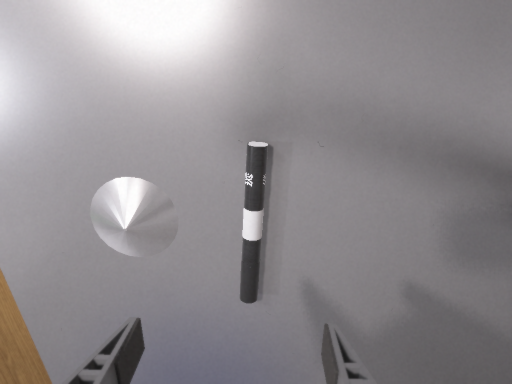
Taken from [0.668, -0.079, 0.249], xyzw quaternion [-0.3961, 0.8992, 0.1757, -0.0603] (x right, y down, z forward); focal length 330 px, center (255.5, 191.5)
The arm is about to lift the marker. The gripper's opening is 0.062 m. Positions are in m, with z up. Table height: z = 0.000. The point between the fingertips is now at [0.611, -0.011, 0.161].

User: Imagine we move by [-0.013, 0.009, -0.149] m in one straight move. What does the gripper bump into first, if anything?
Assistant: Nothing

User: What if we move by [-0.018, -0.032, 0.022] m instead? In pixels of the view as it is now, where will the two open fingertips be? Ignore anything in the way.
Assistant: [240, 374] and [471, 382]

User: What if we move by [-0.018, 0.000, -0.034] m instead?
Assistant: [198, 298] and [335, 302]

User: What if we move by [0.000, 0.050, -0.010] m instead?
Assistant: [75, 375] and [223, 380]

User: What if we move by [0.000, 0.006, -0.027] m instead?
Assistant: [155, 292] and [300, 296]
